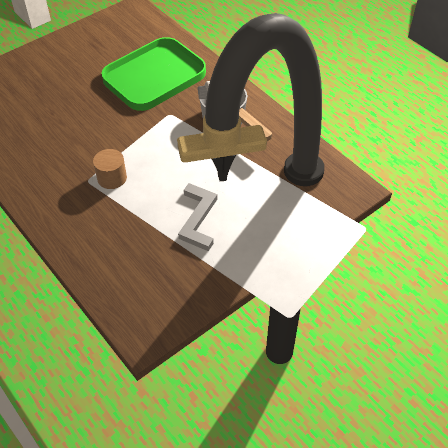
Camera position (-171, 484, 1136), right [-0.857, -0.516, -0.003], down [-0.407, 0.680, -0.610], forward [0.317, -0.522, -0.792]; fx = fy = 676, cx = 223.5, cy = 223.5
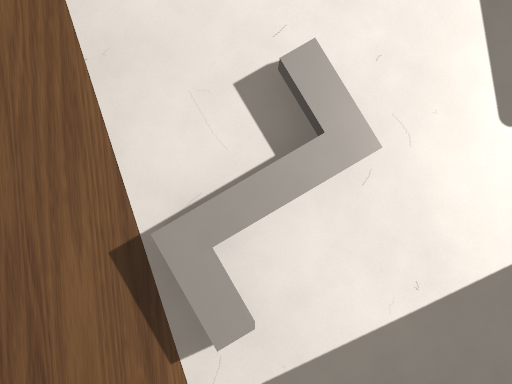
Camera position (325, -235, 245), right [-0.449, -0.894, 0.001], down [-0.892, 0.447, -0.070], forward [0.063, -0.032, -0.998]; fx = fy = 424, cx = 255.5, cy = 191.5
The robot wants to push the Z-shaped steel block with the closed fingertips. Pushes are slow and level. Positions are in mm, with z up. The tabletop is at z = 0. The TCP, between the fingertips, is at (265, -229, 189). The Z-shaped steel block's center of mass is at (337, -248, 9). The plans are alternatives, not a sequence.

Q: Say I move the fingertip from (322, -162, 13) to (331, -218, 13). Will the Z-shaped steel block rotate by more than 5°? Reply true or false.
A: false

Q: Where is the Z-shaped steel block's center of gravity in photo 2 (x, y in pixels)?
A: (267, 191)

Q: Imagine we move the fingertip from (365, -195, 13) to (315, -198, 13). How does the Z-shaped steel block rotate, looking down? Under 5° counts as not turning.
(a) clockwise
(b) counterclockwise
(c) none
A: b

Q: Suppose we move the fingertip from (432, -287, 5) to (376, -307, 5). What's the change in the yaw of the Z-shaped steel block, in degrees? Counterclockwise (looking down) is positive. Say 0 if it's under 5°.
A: -18

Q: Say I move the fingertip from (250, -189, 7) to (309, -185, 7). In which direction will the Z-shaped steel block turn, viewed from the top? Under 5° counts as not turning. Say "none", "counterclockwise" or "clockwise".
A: clockwise

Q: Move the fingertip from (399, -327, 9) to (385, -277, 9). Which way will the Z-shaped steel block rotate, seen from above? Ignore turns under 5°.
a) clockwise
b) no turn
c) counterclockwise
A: c

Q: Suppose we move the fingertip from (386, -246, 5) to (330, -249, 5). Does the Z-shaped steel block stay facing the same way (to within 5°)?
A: Yes.

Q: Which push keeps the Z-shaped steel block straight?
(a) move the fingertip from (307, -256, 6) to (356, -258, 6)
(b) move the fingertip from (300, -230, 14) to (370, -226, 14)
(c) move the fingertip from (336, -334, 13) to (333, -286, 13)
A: (c)

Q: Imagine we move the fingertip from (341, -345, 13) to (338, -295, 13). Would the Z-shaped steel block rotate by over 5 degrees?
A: No
